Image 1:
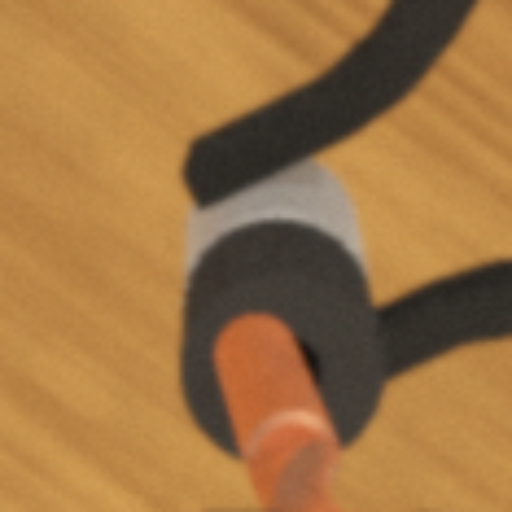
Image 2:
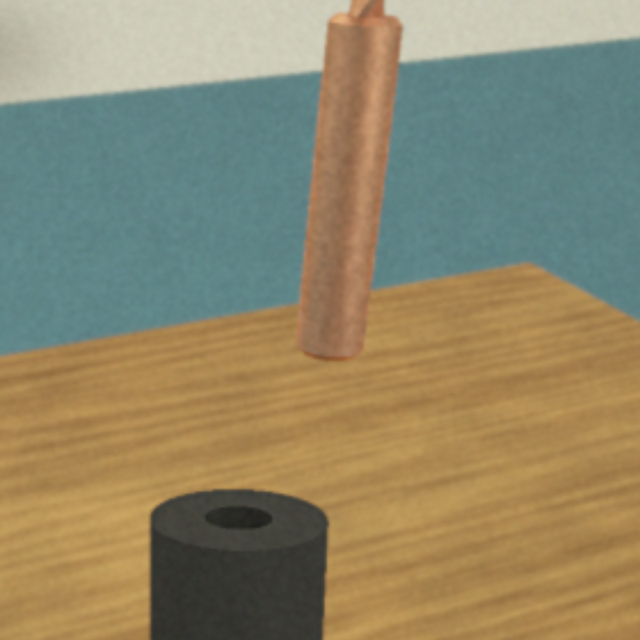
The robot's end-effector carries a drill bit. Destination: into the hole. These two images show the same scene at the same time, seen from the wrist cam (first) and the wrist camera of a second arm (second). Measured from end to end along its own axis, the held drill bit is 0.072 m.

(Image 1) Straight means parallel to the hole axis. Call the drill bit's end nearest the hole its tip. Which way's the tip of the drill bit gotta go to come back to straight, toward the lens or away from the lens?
Toward
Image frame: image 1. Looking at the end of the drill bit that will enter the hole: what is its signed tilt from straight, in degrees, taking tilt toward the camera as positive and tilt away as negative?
-5°
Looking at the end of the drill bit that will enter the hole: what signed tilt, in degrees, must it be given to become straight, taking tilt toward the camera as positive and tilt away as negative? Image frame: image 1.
5°
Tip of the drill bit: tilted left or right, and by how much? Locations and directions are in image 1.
Left by 4°
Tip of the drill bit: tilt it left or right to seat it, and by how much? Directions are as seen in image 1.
Right by 4°
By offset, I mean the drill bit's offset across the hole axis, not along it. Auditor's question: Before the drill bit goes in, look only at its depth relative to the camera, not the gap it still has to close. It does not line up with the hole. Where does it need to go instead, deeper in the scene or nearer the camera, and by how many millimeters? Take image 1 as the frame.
Deeper in the scene, 8 mm
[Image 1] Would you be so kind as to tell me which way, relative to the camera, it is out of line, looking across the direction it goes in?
Toward the camera
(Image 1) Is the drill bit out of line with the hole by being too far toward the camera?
Yes
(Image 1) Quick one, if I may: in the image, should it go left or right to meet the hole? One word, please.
right
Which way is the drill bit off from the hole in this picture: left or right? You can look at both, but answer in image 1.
left
